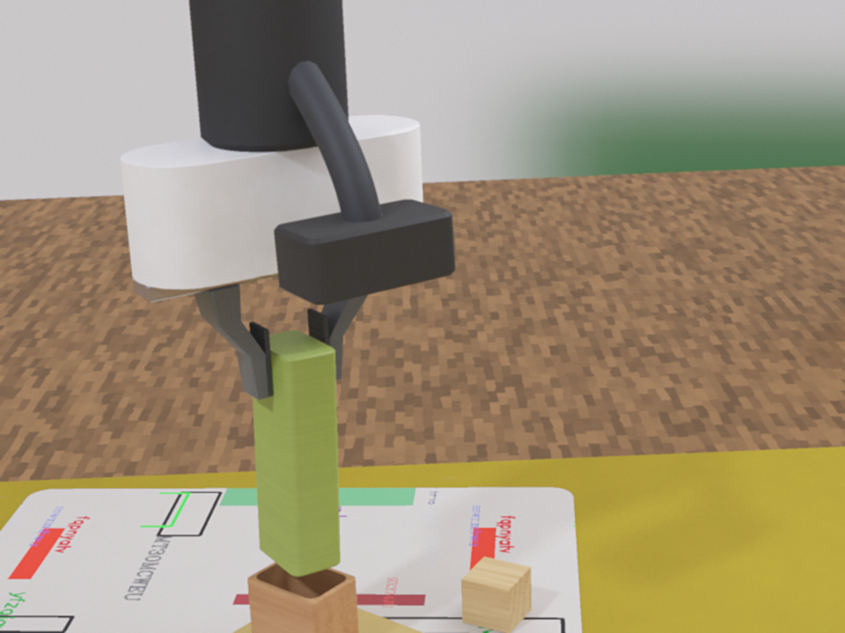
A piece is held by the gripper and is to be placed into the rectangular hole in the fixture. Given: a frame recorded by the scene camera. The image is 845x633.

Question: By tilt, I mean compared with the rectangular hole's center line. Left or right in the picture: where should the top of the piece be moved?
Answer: Left

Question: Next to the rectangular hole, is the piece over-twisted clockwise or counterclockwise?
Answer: clockwise

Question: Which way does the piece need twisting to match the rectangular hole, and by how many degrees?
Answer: Counterclockwise, 19°
